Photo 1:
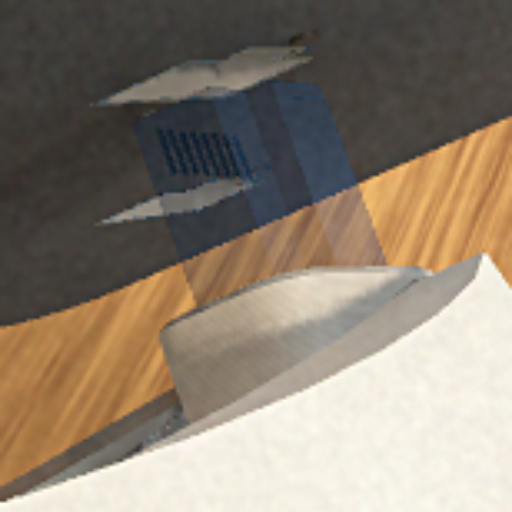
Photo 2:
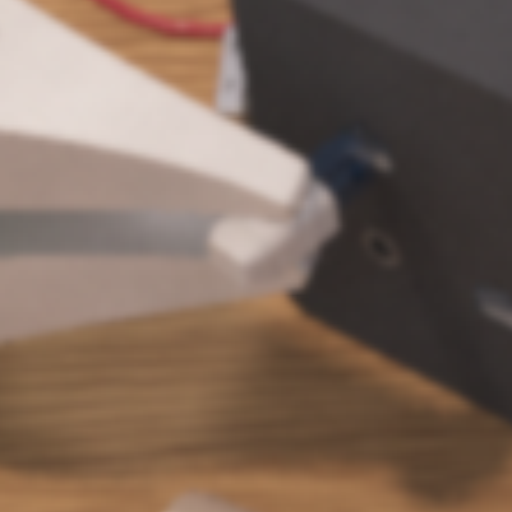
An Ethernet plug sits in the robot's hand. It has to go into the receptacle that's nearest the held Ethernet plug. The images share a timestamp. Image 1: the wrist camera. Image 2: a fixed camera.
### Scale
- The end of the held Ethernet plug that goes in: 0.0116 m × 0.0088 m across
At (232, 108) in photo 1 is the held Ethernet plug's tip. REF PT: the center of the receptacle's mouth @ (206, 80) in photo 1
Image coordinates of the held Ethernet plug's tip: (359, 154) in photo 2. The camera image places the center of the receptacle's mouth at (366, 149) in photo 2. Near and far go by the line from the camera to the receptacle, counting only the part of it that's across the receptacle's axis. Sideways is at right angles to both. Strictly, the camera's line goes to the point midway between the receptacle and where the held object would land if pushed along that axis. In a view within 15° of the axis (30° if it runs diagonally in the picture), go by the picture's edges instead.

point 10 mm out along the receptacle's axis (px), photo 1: (264, 204)
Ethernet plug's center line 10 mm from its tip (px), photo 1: (277, 234)
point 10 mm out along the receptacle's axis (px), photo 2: (338, 178)
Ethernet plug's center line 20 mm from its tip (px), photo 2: (294, 208)
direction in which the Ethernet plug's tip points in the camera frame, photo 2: [0.65, -0.50, 0.57]
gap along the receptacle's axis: 2.6 mm
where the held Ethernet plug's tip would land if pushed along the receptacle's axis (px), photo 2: (366, 147)
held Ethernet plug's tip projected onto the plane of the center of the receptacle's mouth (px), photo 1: (217, 75)
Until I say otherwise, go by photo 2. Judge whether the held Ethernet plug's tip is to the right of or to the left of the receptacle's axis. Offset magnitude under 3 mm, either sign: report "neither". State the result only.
neither
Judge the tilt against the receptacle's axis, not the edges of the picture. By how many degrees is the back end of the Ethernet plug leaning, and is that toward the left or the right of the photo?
6°, toward the left.
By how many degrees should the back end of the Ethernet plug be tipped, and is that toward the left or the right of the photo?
6°, toward the right.
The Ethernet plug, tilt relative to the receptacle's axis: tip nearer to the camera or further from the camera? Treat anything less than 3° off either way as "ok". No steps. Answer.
nearer
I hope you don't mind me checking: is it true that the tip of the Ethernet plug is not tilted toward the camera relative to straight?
No
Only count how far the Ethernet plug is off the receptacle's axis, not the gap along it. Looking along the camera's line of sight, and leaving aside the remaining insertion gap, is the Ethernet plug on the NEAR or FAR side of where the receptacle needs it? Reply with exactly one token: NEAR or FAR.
NEAR
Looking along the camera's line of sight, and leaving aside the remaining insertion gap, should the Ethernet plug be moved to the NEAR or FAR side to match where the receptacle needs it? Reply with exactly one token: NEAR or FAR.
FAR
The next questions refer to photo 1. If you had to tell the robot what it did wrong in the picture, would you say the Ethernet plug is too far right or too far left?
I'd say it's too far right.
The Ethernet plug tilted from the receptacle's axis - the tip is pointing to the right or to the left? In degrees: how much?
4° right
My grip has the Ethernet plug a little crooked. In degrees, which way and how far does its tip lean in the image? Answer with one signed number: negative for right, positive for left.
-4°
